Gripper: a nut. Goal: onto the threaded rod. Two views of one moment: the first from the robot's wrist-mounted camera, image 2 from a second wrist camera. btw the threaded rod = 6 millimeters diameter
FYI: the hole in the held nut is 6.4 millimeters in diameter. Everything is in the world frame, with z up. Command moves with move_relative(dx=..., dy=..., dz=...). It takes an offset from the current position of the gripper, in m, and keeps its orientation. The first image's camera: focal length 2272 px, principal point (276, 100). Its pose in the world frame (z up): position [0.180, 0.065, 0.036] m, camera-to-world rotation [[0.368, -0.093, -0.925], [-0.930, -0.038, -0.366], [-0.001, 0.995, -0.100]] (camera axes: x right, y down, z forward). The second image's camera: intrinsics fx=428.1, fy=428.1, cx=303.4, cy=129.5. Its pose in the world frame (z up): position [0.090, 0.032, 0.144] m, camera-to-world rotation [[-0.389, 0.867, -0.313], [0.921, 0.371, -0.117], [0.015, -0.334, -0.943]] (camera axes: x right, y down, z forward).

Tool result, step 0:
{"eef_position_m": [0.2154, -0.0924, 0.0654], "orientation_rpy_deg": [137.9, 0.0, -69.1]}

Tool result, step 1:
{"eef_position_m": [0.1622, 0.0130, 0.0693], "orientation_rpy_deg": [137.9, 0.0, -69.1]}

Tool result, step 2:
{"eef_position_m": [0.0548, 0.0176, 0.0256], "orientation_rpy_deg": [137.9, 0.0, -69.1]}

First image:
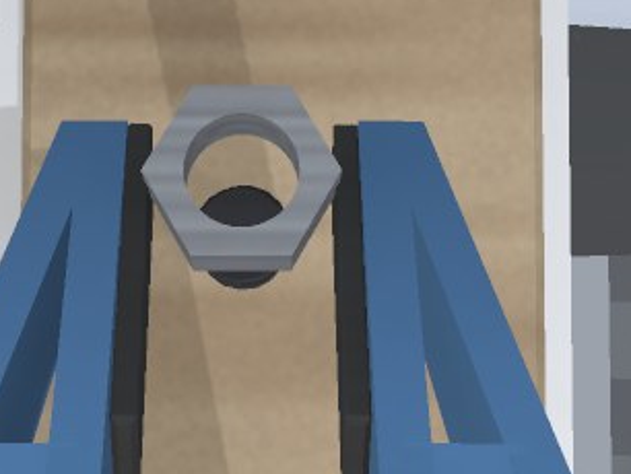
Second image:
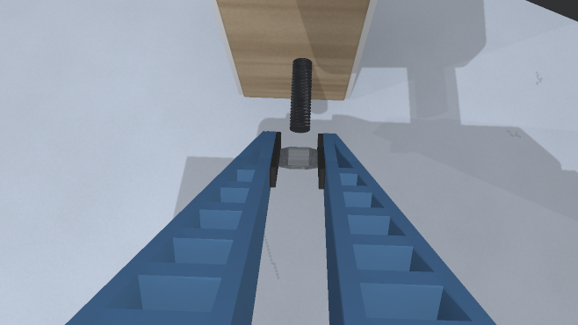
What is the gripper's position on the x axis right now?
0.0548 m

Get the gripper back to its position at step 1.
move_relative(dx=0.1074, dy=-0.0046, dz=0.0437)

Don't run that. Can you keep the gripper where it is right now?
move_relative(dx=0.0000, dy=0.0000, dz=0.0000)

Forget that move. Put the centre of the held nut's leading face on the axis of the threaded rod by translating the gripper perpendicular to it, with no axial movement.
move_relative(dx=0.0000, dy=0.0000, dz=0.0024)
